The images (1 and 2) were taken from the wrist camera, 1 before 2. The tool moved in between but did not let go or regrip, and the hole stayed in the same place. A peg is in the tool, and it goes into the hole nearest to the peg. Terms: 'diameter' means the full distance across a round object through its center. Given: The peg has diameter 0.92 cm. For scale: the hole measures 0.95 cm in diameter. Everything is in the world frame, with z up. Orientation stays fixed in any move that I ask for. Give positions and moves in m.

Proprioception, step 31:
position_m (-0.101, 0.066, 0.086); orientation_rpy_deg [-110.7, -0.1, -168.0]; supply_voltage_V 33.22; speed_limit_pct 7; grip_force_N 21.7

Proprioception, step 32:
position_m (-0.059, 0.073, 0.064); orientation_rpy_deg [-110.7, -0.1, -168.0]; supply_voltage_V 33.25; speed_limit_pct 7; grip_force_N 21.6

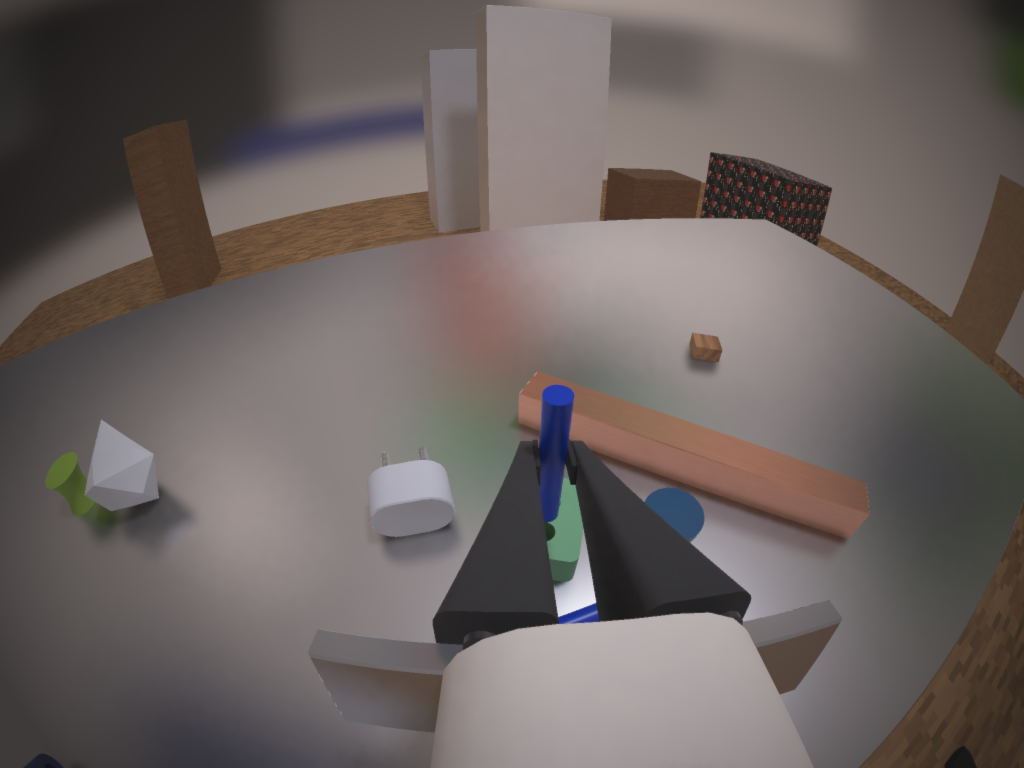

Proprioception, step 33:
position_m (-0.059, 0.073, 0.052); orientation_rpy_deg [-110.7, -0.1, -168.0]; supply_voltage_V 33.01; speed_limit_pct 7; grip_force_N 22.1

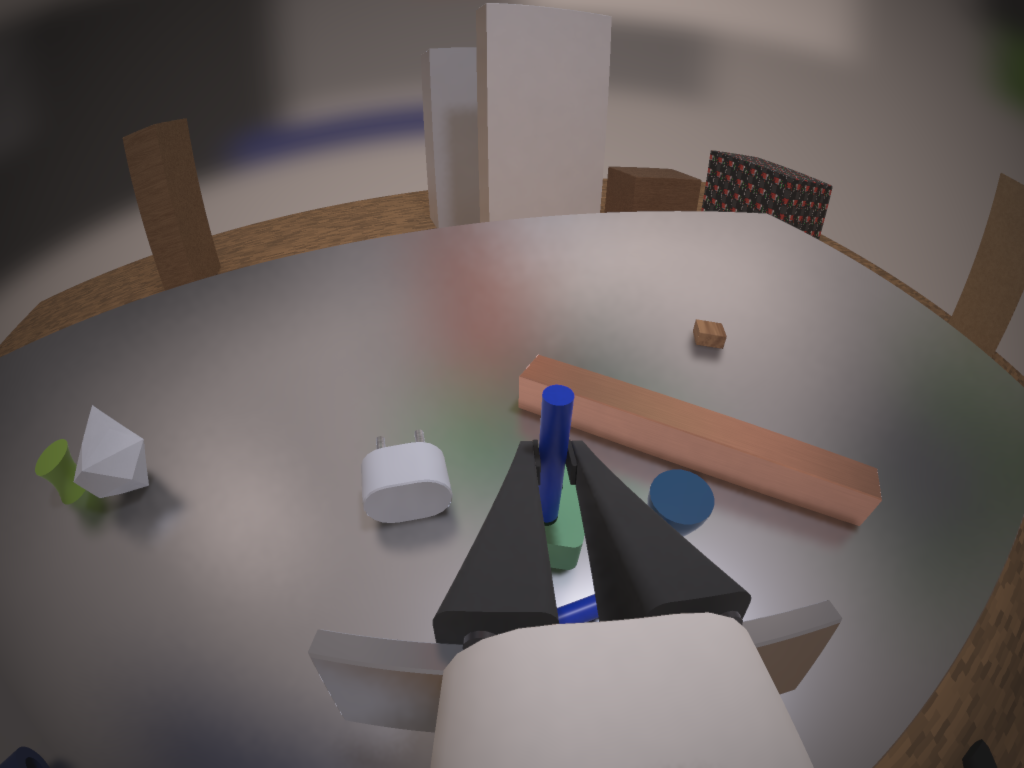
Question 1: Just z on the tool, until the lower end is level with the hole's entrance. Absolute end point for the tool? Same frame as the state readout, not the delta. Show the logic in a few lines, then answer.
Now at (-0.059, 0.073, 0.052)
Move by (0.000, 0.000, -0.002)
x: -0.059 + 0.000 = -0.059
y: 0.073 + 0.000 = 0.073
z: 0.052 - 0.002 = 0.050
Answer: (-0.059, 0.073, 0.050)
